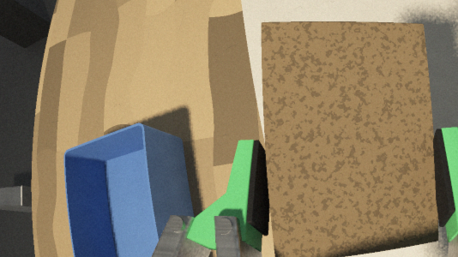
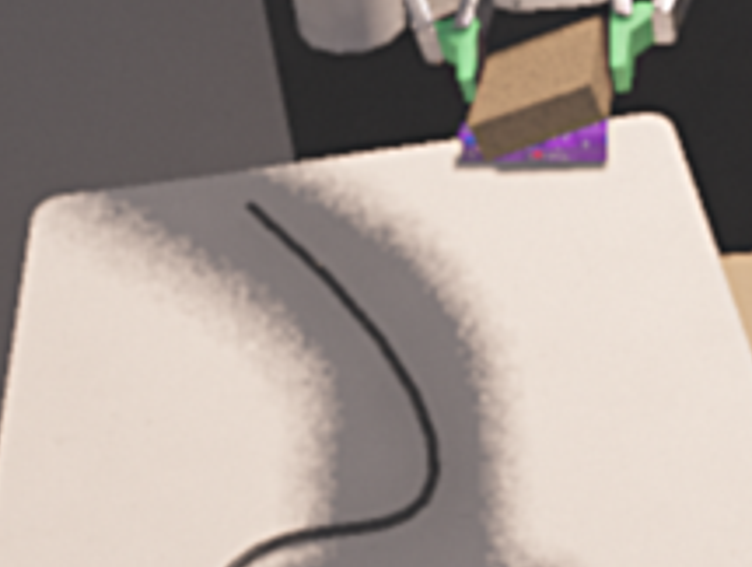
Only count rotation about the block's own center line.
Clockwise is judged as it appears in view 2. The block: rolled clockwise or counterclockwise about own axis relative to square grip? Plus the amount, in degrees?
Counterclockwise, 15°
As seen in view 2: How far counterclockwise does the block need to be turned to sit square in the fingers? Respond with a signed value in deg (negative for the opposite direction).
-15
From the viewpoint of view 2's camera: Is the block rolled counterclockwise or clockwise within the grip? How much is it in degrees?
Counterclockwise, 15°
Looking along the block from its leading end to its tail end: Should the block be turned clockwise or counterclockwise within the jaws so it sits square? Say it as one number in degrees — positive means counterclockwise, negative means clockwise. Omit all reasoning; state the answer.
-15
